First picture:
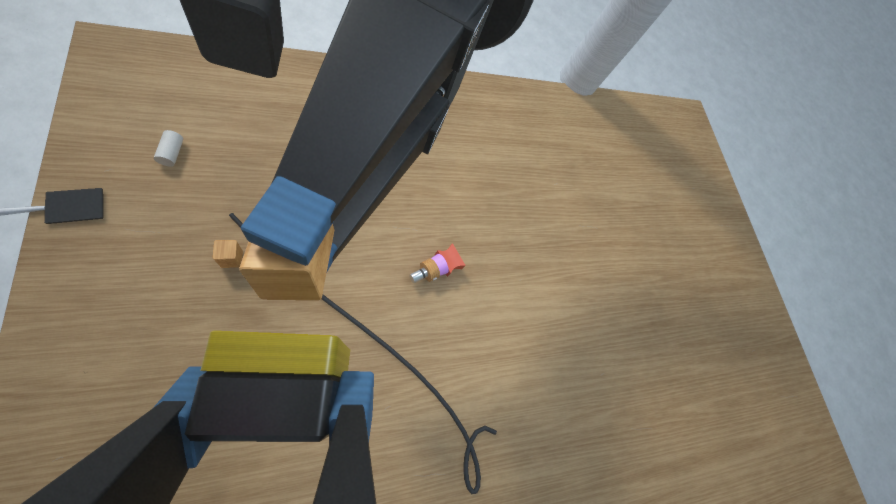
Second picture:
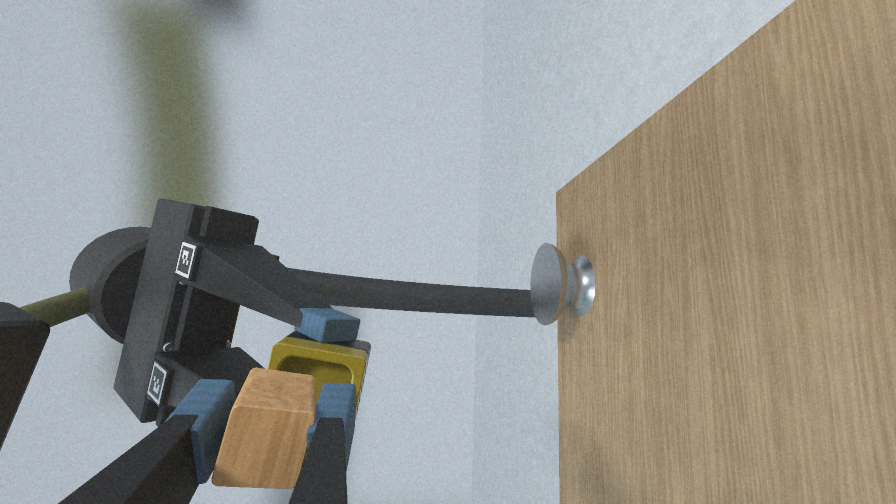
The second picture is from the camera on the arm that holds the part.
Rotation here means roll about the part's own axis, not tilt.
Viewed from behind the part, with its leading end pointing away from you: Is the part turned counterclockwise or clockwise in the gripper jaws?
Clockwise
